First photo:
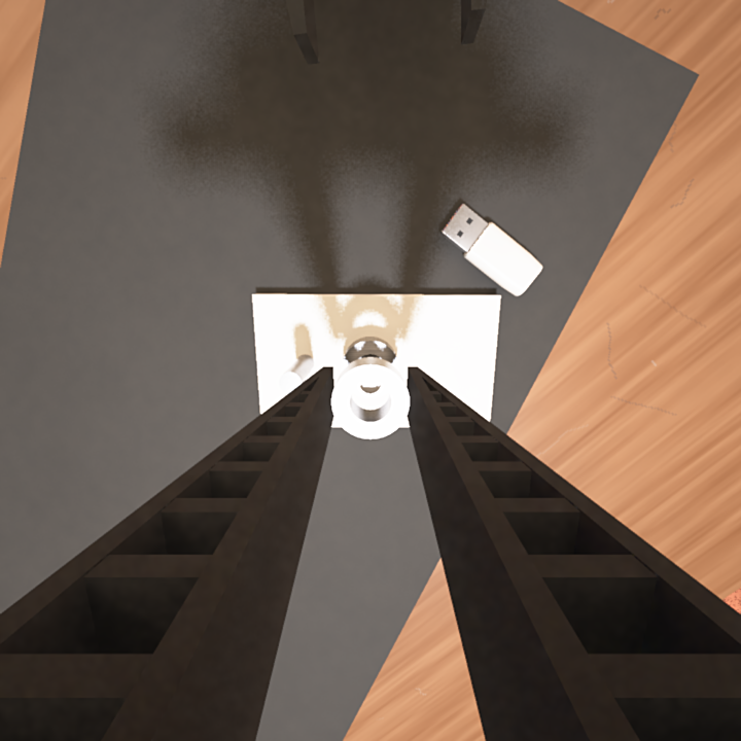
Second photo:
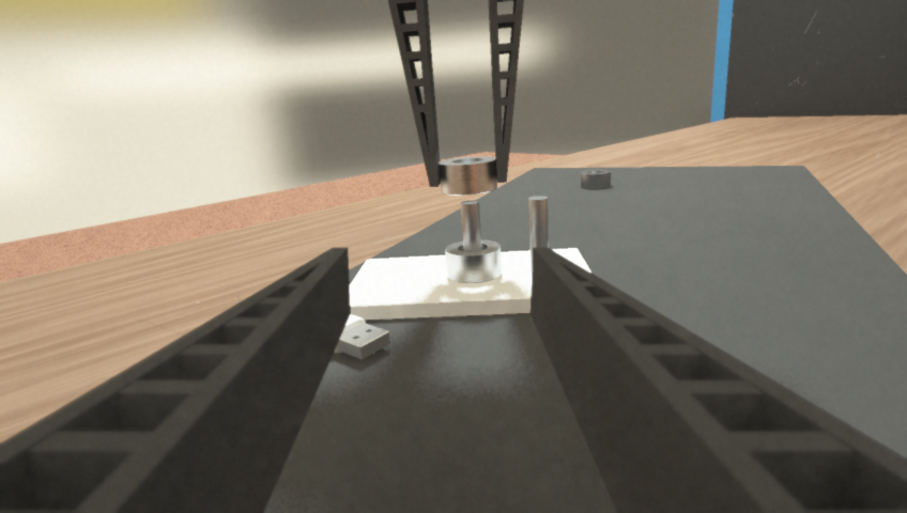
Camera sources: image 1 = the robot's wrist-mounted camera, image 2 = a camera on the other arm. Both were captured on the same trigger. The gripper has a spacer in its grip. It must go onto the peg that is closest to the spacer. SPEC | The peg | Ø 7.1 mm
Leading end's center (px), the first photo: (370, 391)
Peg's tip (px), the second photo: (469, 202)
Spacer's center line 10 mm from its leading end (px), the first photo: (370, 401)
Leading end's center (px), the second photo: (469, 189)
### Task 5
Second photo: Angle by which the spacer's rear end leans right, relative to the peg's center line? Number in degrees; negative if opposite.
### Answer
0
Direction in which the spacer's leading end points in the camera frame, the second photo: [0.08, 0.95, 0.30]
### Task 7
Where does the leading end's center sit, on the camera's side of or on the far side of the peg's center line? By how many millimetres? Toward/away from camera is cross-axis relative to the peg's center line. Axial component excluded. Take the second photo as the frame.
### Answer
Far side, 1 mm
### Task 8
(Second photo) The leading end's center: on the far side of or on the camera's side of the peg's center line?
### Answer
Far side
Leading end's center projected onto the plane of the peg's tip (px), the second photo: (469, 201)
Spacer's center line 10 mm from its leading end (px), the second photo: (467, 163)
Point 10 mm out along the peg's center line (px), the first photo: (370, 392)
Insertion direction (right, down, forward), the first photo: [0.00, -0.24, 0.97]
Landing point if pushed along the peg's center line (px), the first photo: (370, 387)
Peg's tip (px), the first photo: (370, 383)
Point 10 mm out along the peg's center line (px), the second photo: (468, 175)
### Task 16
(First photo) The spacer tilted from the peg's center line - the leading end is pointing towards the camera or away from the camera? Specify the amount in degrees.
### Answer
0 deg
